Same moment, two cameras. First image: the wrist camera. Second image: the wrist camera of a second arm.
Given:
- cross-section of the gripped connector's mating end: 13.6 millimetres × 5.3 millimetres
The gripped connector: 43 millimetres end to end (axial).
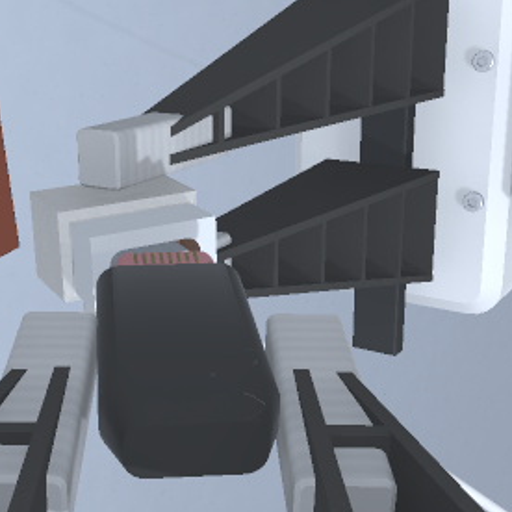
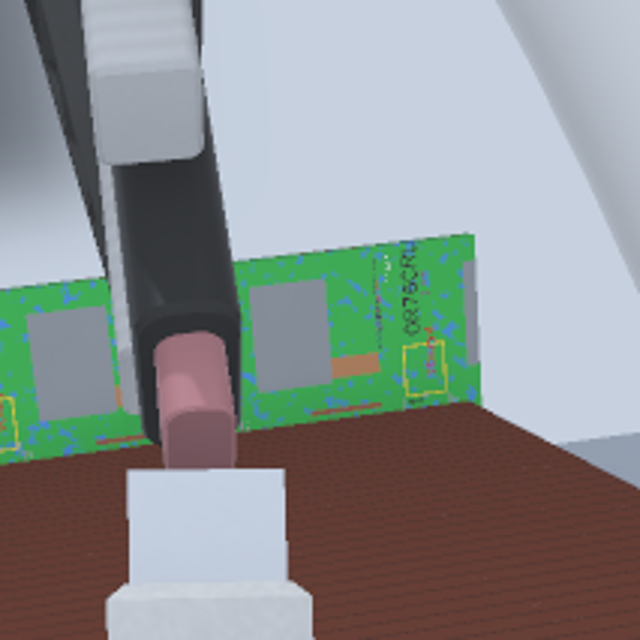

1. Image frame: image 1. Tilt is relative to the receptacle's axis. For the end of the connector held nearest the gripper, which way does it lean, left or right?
left
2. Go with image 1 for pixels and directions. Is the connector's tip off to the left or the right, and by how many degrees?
The right, 20°
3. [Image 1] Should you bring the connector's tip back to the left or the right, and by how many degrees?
The left, 20°
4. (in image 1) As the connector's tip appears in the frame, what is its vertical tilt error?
Tip tilted up
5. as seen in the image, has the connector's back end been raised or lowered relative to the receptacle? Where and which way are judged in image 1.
it's been lowered.
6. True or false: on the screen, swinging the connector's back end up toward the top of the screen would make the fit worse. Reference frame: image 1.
False
